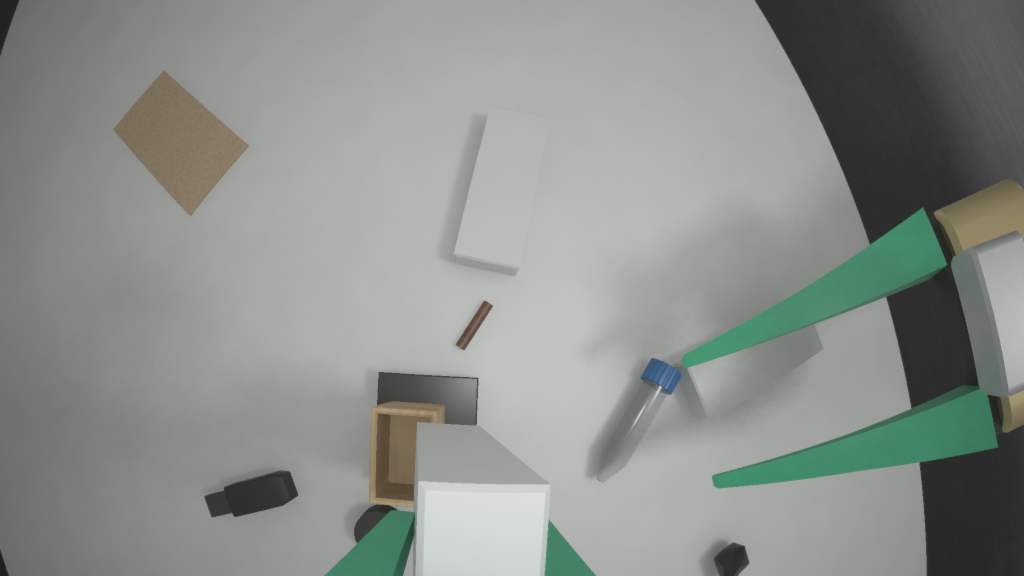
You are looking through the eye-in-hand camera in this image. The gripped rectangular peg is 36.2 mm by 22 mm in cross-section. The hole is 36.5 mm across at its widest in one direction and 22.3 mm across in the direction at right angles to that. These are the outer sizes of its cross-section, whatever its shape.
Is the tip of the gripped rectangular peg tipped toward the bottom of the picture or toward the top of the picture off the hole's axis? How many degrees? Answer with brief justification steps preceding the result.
Tip at (445, 473)
50 mm back along its center line: (457, 512)
If it were straight, that would be at (433, 509)
The difference has a component of 2.3 px toward the bottom of the picture
At about 3.65 px/mm, that's 2.3 / 3.65 = 0.6 mm
Its rear end leans asin(0.6 / 50) = 1° that way, so its tip points toward the top of the picture
Answer: up, 1°
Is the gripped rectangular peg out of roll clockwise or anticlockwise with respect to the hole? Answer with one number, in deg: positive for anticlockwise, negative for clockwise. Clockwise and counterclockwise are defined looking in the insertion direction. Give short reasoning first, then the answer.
Across its tip, its midline runs from (418, 471) to (473, 474)
Matched to the hole, that would run from (418, 472) to (473, 474)
So it's rolled about 1° clockwise
Answer: -1
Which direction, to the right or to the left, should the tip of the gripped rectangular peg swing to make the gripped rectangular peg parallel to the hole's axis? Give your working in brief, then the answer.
Tip at (445, 473)
50 mm back along its center line: (457, 512)
If it were straight, that would be at (433, 509)
The difference has a component of 23.7 px to the right
At about 3.9 px/mm, that's 23.7 / 3.9 = 6.1 mm
Its rear end leans asin(6.1 / 50) = 7° that way, so its tip points to the left
Answer: right
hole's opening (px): (401, 458)
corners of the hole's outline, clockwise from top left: (377, 413), (430, 417), (427, 502), (374, 498)
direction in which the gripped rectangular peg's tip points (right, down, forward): [-0.19, 0.17, 0.97]
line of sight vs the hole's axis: 13°
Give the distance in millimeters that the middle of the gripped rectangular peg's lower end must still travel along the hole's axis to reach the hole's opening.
Hard to tell from nearly end-on: roughly 16 to 38 mm. A side view would settle it.
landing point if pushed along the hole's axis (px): (450, 460)
